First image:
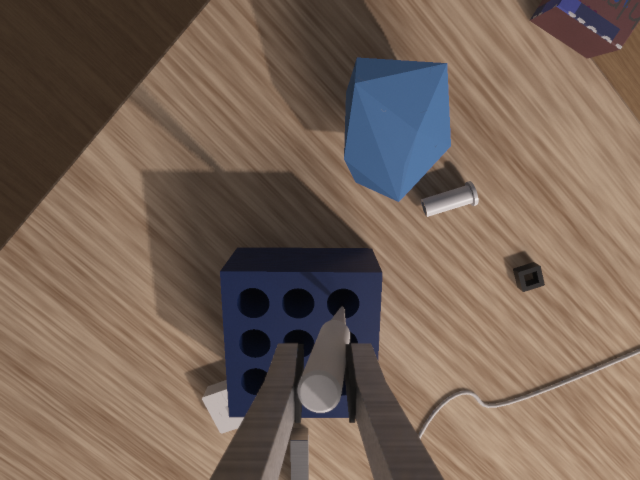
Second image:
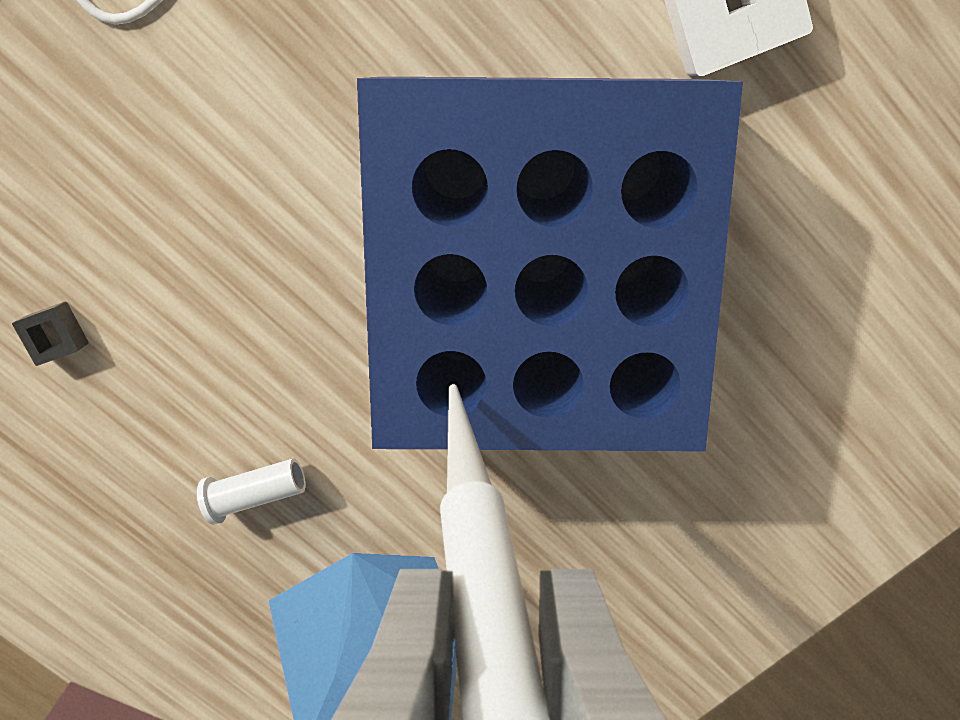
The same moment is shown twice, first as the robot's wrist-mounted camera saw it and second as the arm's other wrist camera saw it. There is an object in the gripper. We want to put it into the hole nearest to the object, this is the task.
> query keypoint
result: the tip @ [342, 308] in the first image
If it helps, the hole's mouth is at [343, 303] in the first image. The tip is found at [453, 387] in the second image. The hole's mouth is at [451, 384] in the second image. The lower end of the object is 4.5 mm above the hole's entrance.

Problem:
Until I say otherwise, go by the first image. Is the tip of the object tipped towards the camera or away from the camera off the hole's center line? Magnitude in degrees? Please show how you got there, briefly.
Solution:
Tip at [342, 308]
50 mm back along its center line: [334, 337]
If it were straight, that would be at [348, 357]
The difference has a component of 20.6 px towards the camera
At about 2.12 px/mm, that's 20.6 / 2.12 = 9.7 mm
Its rear end leans asin(9.7 / 50) = 11° that way, so its tip points away from the camera
Answer: away, 11°
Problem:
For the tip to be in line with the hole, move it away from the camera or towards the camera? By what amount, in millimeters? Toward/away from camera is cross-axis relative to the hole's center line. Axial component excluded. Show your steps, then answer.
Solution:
The first image: tip at [342, 308], hole at [343, 303]
The second image: tip at [453, 387], hole at [451, 384]
Let g be the gap along the axis, d the offset away from the first image's camera, and s the offset to the right in the first image
s ≈ -0.8 mm
In the first image it looks 2.4 mm out along the axis: 0.41 g + 0.91 d = 2.4
In the second image it looks 0.9 mm out along the axis: 0.36 g - 0.9 d + 0.23 s = 0.9
Solving: g = 4.5 mm, d = 0.6 mm
Answer: towards, 0.6 mm
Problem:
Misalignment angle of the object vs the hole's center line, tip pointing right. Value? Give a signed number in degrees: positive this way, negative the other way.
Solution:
5
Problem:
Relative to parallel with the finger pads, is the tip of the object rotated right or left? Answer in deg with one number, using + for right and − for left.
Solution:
7
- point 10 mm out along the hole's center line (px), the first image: [344, 311]
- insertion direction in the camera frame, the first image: [0.00, -0.27, 0.96]
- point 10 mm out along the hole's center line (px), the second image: [449, 398]
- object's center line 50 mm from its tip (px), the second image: [473, 517]
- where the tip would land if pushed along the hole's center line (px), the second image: [454, 381]
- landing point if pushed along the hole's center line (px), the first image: [341, 305]
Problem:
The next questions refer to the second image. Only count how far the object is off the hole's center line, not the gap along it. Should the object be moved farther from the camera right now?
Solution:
Yes
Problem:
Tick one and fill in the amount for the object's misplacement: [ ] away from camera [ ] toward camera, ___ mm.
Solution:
Toward camera, 0.8 mm
